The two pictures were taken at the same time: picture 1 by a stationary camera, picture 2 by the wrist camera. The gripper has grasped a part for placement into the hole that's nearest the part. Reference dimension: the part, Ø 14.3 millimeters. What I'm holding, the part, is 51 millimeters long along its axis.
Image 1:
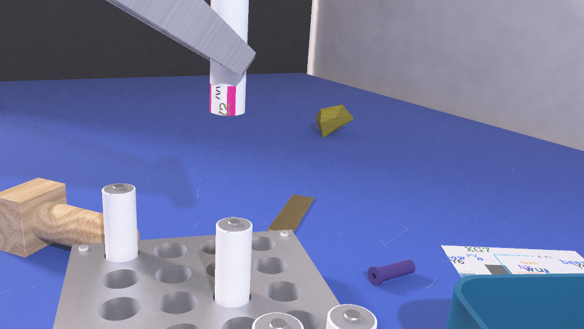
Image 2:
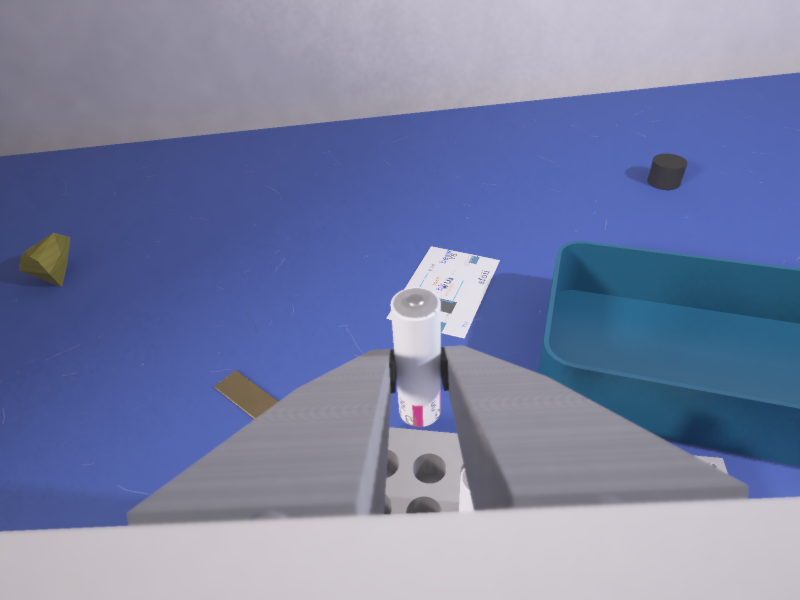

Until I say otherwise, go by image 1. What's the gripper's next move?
It's lined up and straight, so guide it straight in.
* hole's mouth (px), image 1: (223, 269)
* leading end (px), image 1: (227, 112)
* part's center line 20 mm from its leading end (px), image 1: (228, 62)
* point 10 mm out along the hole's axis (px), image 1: (224, 249)
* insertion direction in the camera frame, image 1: [-0.06, 0.95, 0.32]
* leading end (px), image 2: (419, 410)
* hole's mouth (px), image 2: (424, 513)
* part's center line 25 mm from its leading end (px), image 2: (417, 361)
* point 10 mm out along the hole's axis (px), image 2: (423, 501)
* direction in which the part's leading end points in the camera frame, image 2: [0.05, 0.75, 0.66]
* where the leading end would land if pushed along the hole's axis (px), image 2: (424, 513)
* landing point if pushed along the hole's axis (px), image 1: (223, 269)
